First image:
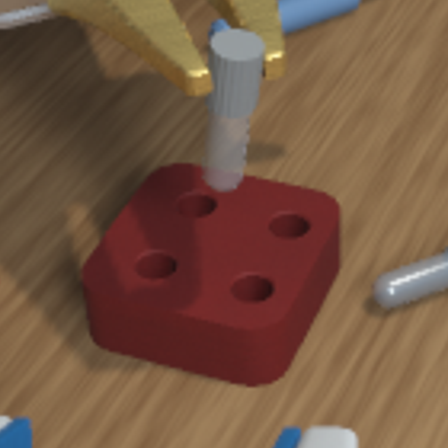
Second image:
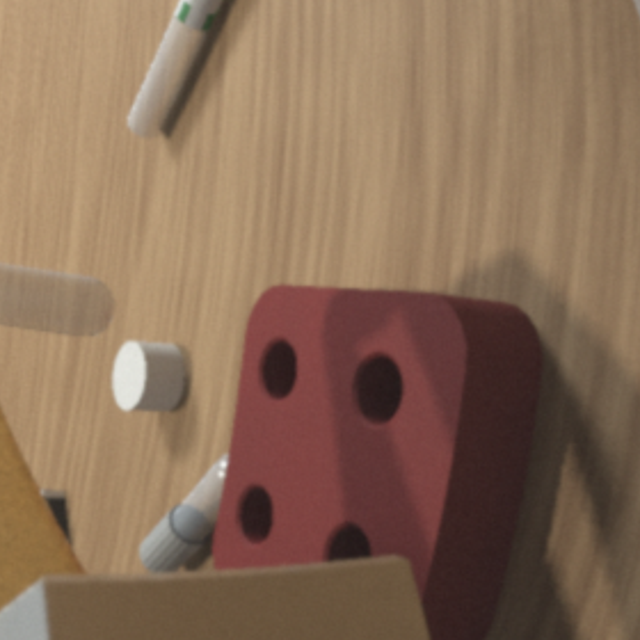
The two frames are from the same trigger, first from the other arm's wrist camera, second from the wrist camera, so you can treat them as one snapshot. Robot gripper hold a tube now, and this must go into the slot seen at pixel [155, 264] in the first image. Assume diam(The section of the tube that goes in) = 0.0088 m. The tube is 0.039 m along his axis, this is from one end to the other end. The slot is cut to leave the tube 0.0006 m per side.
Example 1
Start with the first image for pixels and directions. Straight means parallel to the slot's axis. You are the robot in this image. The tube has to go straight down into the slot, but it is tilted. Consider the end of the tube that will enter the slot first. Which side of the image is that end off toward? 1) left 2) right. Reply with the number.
1

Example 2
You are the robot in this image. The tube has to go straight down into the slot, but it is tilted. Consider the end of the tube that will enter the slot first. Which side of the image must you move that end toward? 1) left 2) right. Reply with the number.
2

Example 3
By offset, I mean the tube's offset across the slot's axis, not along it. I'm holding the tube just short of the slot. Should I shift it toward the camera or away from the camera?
I should shift it away from the camera.

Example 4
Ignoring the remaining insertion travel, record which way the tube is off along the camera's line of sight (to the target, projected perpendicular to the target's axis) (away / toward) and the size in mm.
Toward, 16 mm

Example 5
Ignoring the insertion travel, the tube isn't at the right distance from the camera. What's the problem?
It's too close to the camera.

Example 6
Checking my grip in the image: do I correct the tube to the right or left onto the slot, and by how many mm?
Left, 16 mm

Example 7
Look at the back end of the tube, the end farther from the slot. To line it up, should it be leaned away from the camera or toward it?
Away

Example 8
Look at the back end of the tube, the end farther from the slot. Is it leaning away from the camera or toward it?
Toward it

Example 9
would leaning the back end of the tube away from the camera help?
yes
